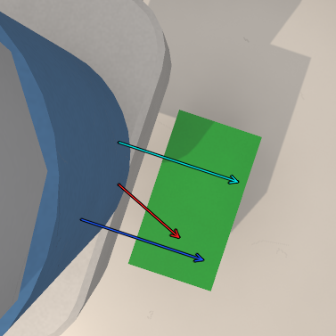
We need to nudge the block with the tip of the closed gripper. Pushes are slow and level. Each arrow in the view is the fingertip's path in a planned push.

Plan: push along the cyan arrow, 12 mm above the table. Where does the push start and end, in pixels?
From [118, 142] to [237, 181]

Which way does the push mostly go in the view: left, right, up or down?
right

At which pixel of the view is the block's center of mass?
[195, 192]

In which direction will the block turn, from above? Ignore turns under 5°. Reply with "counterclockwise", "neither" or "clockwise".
clockwise
